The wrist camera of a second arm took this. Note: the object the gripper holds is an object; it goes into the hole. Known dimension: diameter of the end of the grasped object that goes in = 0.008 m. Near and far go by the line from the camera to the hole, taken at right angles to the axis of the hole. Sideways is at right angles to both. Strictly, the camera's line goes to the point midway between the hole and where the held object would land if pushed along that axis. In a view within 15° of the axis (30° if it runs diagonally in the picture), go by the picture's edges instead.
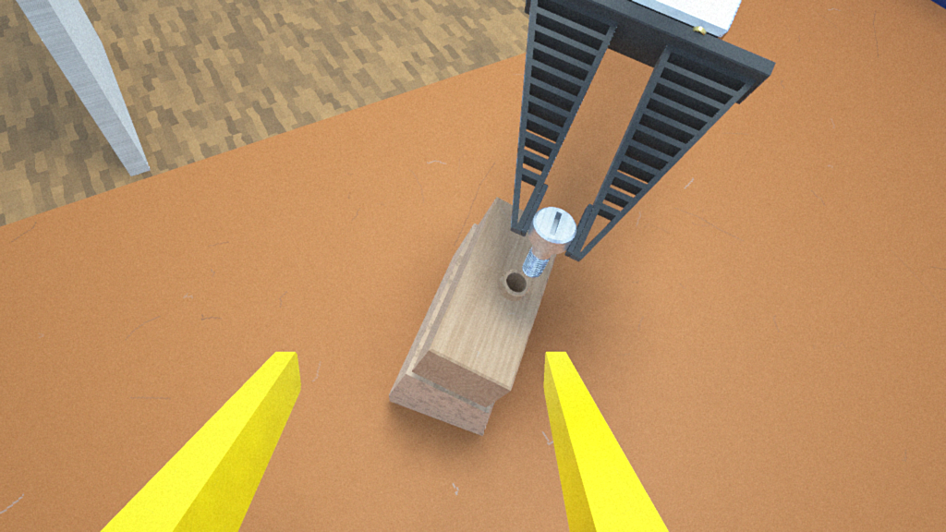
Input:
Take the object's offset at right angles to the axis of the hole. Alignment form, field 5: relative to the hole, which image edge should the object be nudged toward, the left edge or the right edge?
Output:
Left edge

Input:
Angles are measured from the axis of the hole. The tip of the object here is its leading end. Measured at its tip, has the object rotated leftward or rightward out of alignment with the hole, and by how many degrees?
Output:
Rightward, 9°

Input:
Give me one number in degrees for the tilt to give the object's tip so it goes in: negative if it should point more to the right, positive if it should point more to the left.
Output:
+9°
